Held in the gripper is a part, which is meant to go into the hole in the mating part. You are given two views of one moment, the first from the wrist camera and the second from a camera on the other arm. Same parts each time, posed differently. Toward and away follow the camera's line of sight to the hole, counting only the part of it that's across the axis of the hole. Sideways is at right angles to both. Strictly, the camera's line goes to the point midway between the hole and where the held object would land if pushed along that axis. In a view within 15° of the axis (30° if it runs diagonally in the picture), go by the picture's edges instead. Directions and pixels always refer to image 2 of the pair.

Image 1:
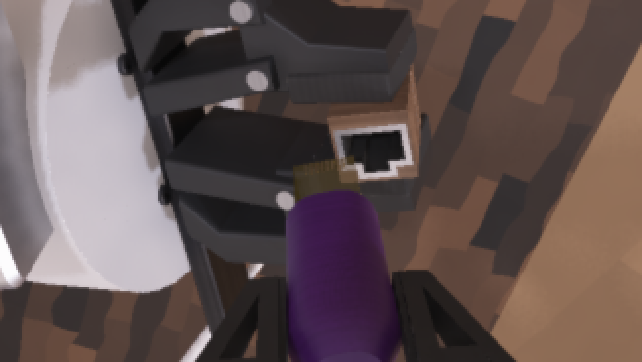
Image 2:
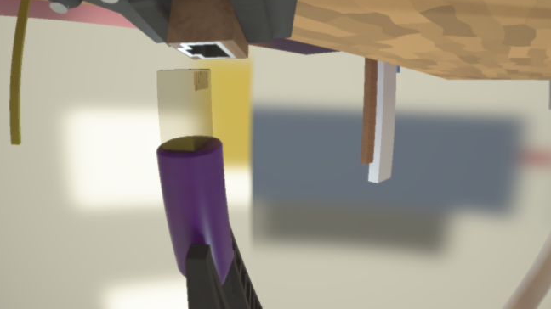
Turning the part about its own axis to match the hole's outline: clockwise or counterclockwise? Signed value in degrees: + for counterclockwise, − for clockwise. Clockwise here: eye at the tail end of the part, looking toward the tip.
+1
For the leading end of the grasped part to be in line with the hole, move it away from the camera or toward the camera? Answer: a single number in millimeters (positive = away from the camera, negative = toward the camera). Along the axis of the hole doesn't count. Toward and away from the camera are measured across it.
+7
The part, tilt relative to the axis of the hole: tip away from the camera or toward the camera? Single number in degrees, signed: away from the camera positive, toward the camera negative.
-10
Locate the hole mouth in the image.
(210, 51)
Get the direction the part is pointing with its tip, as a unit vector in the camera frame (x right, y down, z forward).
[0.00, -1.00, -0.09]

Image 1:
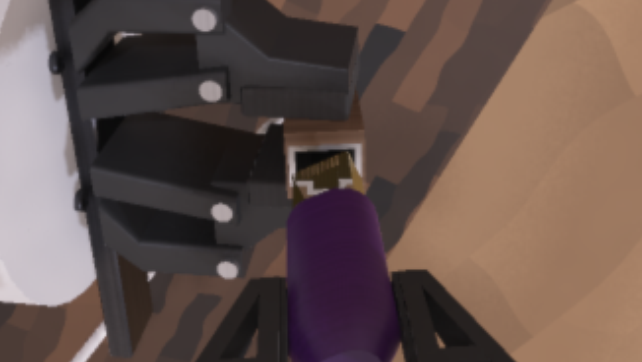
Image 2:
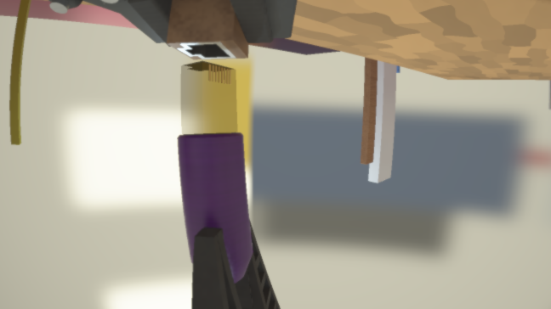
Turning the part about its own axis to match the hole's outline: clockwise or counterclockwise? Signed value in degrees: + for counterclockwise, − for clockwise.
-23
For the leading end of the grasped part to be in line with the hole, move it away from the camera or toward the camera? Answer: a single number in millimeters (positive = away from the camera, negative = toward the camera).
0
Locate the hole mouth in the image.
(210, 51)
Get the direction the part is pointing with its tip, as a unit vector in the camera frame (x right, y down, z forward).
[-0.05, -0.99, 0.10]

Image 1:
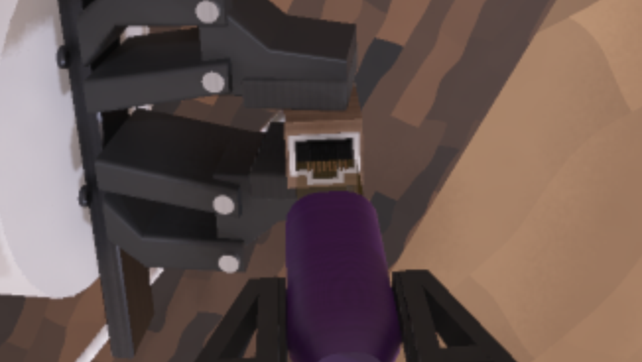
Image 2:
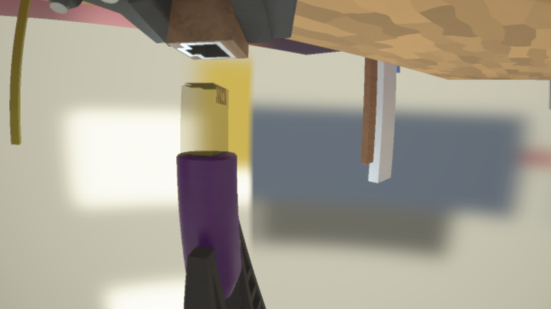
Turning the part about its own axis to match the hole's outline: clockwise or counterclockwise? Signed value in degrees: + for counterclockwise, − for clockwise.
0
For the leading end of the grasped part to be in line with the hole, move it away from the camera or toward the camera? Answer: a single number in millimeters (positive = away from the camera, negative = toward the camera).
0
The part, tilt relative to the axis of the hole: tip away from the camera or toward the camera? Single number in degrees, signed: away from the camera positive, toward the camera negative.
0
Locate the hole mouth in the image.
(210, 51)
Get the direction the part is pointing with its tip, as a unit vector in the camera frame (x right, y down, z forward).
[0.00, -0.99, 0.11]

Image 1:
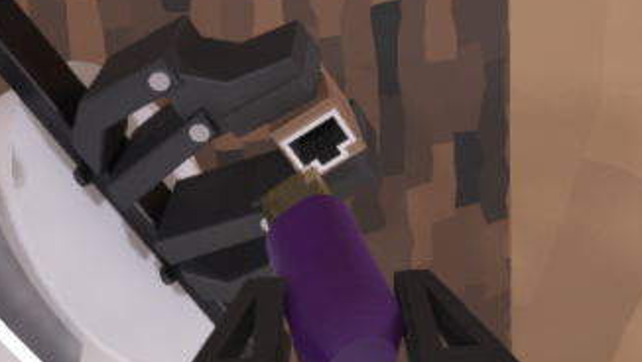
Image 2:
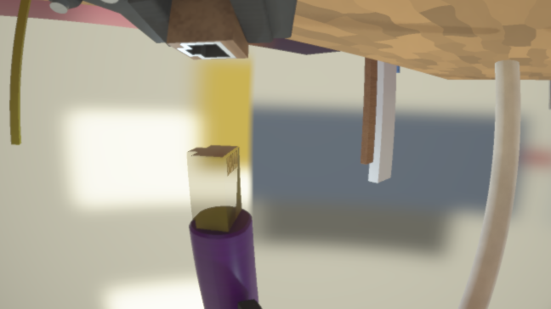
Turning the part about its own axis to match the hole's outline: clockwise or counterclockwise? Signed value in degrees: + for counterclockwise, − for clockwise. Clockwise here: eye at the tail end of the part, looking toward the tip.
-1
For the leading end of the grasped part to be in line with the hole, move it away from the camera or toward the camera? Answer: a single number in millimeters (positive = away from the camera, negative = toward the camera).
+7
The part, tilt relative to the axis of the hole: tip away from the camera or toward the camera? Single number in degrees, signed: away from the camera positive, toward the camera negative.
-6
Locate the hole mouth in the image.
(210, 51)
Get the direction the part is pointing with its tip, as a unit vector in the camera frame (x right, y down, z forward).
[0.01, -1.00, -0.01]

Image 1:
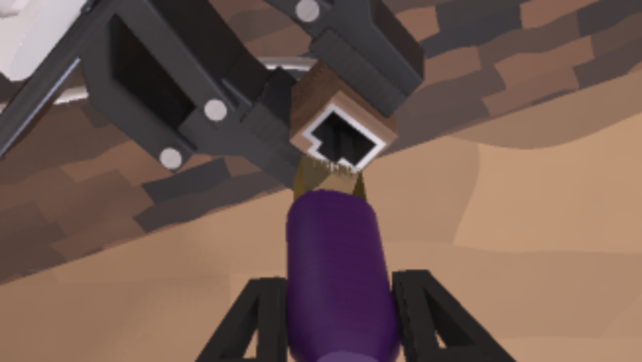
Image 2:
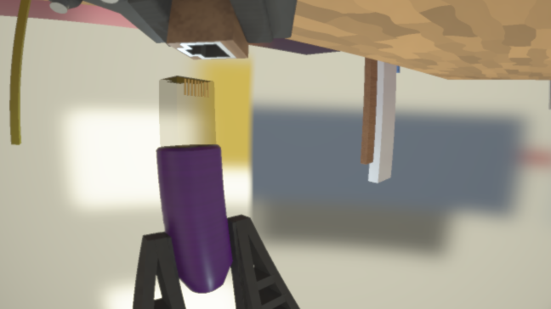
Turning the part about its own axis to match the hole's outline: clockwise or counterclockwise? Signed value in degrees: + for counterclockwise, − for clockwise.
-25
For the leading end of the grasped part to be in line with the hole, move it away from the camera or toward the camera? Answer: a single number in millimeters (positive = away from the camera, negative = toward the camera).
-2
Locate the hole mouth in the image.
(210, 51)
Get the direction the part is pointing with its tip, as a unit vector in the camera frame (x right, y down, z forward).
[-0.05, -0.99, 0.10]

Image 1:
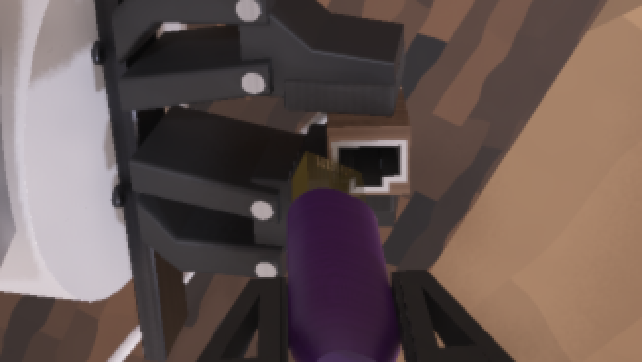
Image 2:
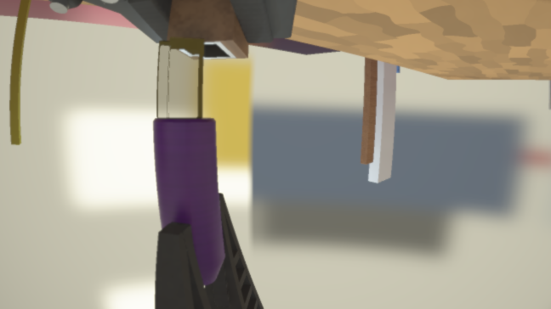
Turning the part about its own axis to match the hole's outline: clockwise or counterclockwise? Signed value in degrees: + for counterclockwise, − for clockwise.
+27
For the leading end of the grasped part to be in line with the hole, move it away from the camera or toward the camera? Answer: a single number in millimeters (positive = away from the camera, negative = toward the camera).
+6
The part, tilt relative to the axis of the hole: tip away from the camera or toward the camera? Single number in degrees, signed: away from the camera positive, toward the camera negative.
-2
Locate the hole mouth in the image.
(210, 51)
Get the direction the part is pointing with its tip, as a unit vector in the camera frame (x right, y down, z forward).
[-0.01, -1.00, 0.06]
